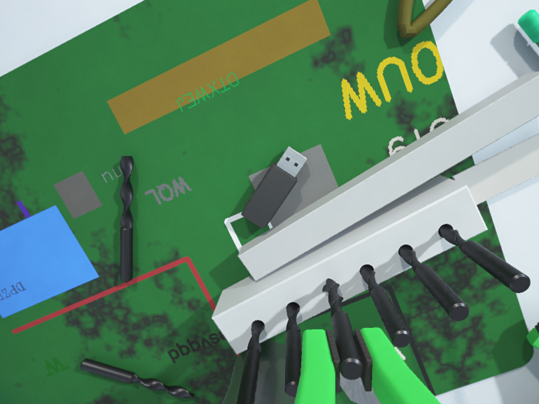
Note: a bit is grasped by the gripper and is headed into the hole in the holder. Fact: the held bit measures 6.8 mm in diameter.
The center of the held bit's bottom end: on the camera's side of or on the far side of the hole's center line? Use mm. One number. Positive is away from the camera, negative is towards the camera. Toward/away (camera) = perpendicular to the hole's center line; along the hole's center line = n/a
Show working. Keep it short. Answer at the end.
Leading end at [332, 282], hole at [329, 289]
Gap along the axis ≈ 0.5 mm
Pushed straight in, it lands at [332, 282]
Its miss has a component of 6.7 px towards the camera
Scale that way ≈ 1.82 px/mm
Offset = 6.7 / 1.82 = 3.7 mm
Final answer: -3.7
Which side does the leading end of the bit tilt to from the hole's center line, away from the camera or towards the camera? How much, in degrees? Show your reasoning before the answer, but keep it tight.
If it were straight, the bit would be seen about 27° from end-on
It's seen about 20° from end-on
Its back end leans 27 - 20 = 7° towards the camera, so its leading end points away from the camera
Final answer: Away, 7°
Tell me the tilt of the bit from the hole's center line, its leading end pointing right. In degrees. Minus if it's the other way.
+1
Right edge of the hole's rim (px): [336, 288]
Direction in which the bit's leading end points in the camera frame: [0.07, -0.11, 0.99]
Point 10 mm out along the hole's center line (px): [331, 300]
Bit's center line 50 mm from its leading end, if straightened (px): [348, 347]
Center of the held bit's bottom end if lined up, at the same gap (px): [329, 290]
